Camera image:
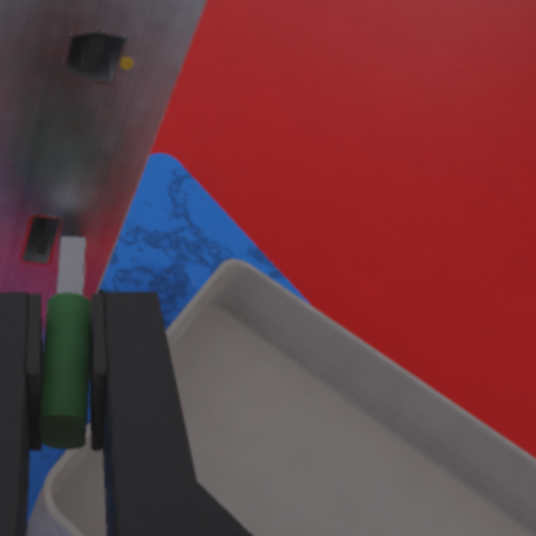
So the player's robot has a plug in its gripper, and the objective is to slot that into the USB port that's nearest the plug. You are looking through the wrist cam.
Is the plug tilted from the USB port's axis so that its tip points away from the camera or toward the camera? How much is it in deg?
10 degrees toward
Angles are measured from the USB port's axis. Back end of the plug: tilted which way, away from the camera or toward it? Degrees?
Away from the camera, 10°
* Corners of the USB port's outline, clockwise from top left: x=34, y=216, x=60, y=219, x=47, y=263, x=22, y=260
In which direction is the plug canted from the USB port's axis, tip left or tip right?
Right
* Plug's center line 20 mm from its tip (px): x=67, y=358
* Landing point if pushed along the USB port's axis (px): x=72, y=242
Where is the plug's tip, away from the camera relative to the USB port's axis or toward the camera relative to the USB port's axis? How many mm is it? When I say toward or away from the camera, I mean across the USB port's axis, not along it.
1 mm away
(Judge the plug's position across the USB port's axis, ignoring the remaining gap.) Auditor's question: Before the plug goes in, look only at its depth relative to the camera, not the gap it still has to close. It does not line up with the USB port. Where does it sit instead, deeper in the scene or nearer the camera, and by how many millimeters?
Deeper in the scene, 1 mm
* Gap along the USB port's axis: 3 mm
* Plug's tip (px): x=73, y=253
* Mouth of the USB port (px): x=40, y=240
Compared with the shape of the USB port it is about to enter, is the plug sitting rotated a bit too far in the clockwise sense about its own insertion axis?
No
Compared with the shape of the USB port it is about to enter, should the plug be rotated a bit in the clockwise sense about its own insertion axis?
Yes
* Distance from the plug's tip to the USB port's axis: 6 mm
